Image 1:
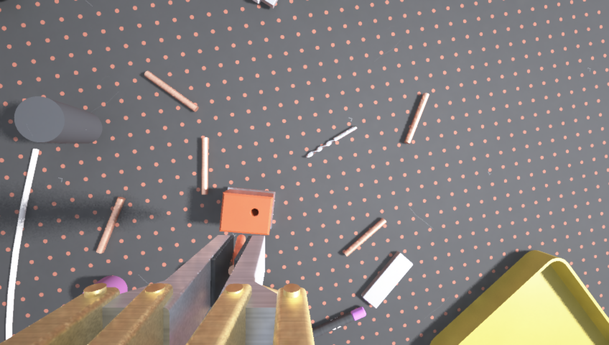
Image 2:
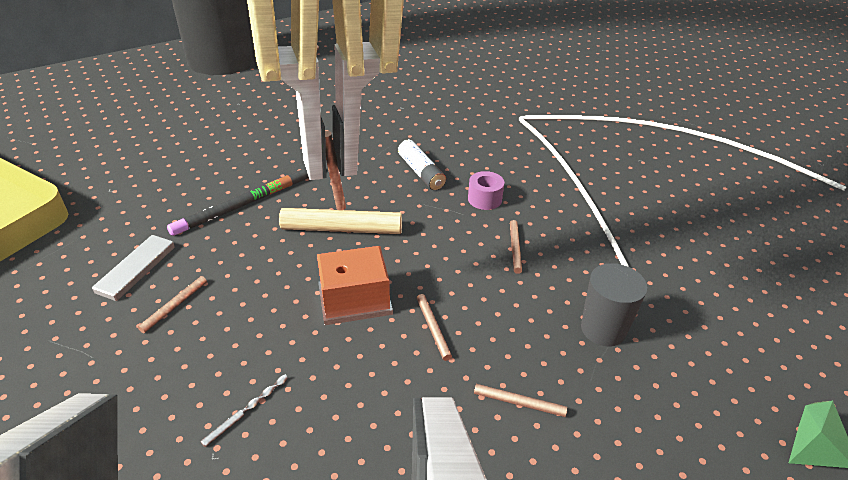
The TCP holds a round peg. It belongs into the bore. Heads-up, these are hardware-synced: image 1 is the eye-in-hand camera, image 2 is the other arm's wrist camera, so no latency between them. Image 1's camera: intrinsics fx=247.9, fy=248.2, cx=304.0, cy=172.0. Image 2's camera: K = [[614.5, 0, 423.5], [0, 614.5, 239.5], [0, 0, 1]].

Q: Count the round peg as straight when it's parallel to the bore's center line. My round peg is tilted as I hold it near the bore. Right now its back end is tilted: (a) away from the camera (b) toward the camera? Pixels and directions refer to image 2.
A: b
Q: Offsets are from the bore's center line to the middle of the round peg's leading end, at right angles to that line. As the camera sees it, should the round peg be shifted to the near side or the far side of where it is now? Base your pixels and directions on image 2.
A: the near side
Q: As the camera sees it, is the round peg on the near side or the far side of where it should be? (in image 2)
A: the far side
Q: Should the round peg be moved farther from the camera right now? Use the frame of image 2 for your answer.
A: No
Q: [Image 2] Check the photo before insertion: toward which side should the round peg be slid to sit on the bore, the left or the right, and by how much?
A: The left, 2.7 mm
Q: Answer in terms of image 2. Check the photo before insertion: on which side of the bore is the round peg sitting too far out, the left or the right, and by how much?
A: The right, 2.7 mm
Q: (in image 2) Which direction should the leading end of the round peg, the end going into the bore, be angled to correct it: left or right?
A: left
